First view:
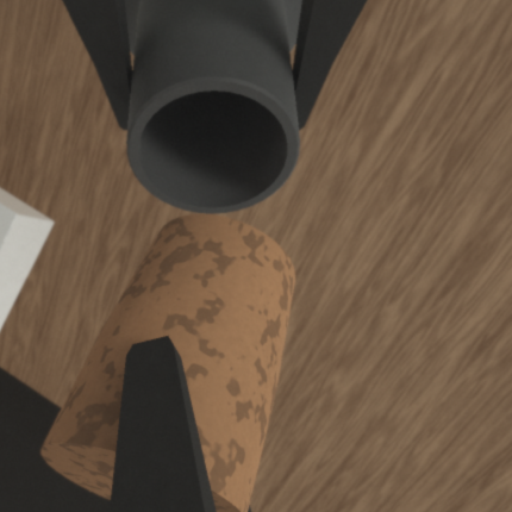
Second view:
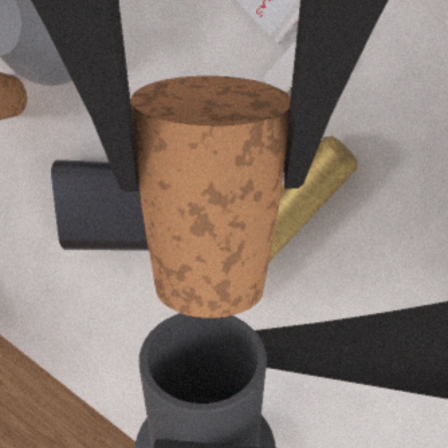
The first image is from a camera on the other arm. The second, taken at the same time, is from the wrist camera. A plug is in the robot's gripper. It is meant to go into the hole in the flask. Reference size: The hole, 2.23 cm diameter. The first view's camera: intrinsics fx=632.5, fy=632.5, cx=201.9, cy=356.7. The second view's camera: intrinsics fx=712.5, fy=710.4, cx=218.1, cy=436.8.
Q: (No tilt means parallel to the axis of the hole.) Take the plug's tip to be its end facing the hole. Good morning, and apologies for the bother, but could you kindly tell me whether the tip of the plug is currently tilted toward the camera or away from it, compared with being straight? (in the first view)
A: Toward
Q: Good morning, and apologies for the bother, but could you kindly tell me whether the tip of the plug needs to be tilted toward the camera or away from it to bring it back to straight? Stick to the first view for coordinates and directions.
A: Away
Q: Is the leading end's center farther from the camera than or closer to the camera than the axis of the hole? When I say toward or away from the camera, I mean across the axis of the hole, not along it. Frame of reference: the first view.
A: closer
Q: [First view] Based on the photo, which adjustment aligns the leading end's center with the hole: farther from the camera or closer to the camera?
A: farther
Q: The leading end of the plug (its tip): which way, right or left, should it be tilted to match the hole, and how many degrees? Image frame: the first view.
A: Left, 17.8°
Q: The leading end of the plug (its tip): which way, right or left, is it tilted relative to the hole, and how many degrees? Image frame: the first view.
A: Right, 17.8°
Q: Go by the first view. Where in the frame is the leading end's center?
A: (224, 264)
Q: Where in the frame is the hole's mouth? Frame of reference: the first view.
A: (213, 155)
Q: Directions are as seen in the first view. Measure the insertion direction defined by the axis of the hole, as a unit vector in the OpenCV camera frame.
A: [0.00, -0.86, 0.51]
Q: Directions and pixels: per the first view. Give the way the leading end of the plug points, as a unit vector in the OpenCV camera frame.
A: [0.30, -0.85, 0.43]
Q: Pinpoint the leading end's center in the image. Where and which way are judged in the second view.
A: (209, 288)
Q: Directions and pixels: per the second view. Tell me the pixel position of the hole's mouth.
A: (202, 357)
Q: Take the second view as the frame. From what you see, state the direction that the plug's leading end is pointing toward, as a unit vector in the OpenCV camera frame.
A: [-0.02, 0.74, 0.67]
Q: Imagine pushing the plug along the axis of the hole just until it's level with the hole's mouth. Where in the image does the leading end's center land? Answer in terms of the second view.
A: (210, 364)
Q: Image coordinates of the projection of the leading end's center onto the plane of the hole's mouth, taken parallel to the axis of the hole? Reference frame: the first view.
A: (221, 144)
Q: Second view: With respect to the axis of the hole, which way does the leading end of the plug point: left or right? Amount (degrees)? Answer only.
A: left, 1.2°
